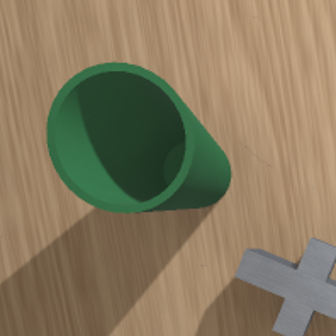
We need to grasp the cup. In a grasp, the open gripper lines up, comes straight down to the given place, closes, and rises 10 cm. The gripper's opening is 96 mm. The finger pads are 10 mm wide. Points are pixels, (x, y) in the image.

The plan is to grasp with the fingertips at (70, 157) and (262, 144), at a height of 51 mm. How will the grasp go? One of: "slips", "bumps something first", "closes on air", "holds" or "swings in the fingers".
holds
